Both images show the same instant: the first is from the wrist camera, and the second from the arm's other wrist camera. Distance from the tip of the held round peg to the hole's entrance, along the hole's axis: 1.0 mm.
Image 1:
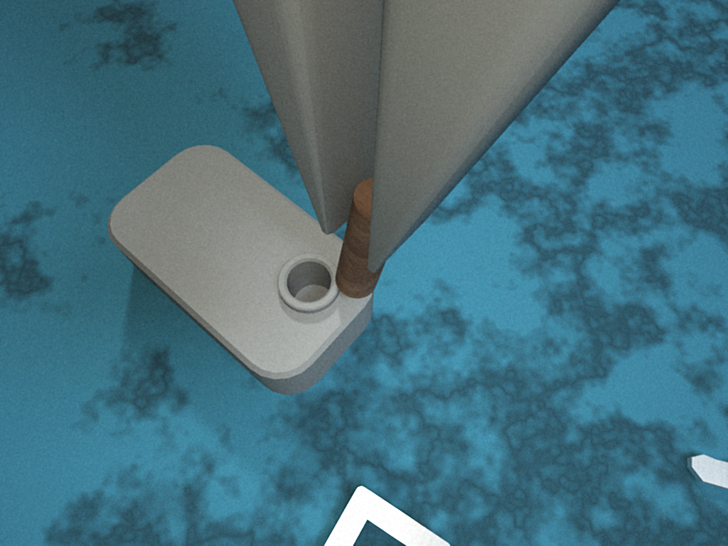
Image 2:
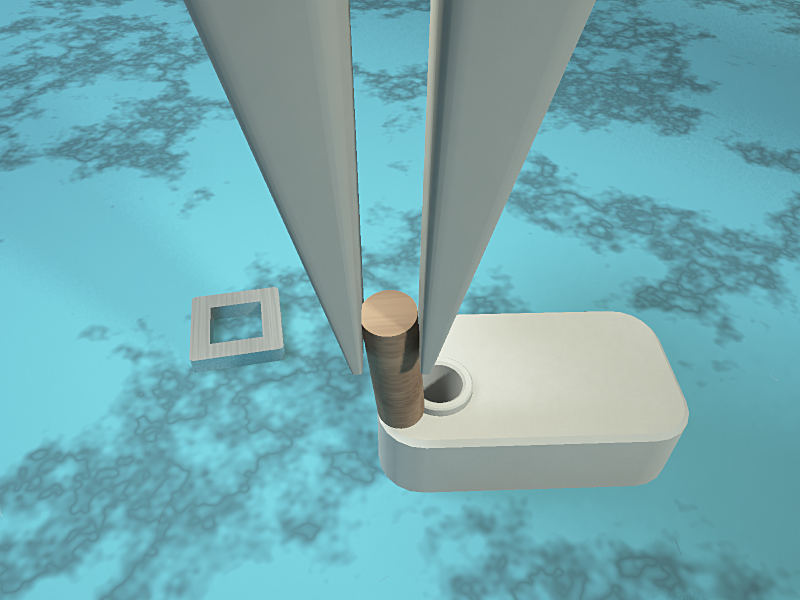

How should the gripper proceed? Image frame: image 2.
Swing the held round peg's top 4° right and 8° to the far side, pivoting on its tip. Shift the held round peg 8.8 mm right and 9.1 mm to the far side. Then guide it straight in.
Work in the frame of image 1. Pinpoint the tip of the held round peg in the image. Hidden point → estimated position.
[356, 279]
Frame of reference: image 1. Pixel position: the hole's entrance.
[308, 280]
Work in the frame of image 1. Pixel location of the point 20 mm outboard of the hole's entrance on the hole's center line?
[301, 246]
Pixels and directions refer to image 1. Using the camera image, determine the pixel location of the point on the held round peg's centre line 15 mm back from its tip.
[364, 252]
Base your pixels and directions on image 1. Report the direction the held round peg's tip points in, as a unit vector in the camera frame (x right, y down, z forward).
[-0.15, 0.45, 0.88]
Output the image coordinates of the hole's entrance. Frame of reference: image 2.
[438, 381]
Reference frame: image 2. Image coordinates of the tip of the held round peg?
[400, 407]
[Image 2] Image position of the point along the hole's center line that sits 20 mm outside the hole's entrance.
[443, 325]
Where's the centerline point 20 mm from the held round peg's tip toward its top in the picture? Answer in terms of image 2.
[394, 361]
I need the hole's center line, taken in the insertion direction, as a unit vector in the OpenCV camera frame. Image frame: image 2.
[-0.01, 0.71, 0.70]
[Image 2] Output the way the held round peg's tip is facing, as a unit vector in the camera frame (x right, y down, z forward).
[0.07, 0.62, 0.79]
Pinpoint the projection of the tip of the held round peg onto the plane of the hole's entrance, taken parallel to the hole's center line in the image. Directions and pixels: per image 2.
[400, 409]
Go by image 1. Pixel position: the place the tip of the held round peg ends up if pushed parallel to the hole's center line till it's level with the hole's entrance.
[356, 280]
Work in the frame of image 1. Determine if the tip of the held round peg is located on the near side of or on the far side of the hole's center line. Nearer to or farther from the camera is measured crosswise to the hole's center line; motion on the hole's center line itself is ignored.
near side
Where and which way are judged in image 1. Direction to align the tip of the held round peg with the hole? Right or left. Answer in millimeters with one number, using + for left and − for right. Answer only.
12.5
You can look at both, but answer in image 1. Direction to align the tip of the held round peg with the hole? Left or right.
left
